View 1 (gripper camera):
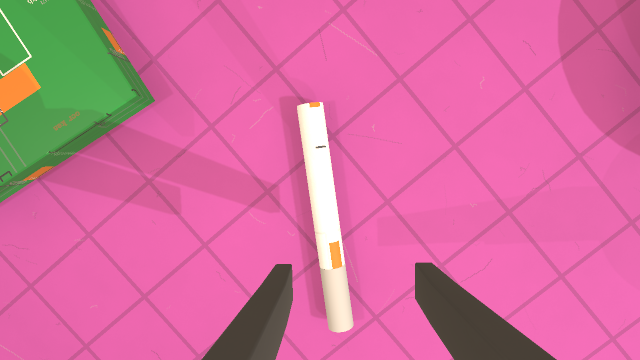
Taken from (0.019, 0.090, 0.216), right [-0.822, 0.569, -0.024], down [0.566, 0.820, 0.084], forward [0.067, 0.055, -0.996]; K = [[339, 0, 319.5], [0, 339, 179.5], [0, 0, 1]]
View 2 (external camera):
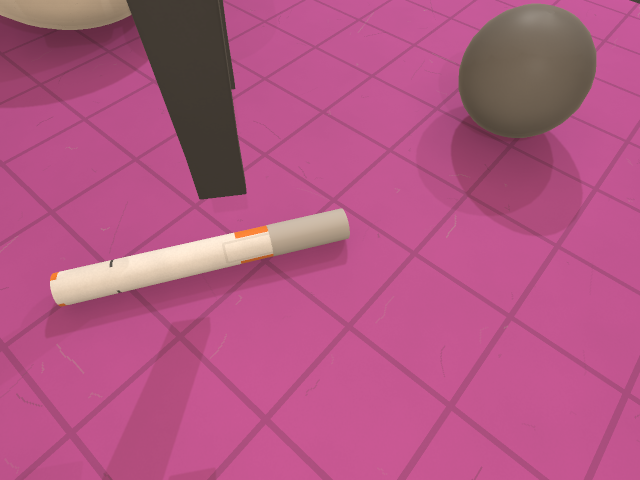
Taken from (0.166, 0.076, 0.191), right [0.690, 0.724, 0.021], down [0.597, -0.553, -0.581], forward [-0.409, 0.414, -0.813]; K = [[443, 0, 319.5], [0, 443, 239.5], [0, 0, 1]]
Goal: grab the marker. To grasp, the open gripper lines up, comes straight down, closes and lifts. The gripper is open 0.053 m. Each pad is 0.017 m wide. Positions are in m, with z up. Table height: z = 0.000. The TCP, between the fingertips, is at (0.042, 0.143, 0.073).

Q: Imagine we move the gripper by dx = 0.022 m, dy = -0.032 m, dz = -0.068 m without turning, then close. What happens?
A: A finger hits the marker on the way in.
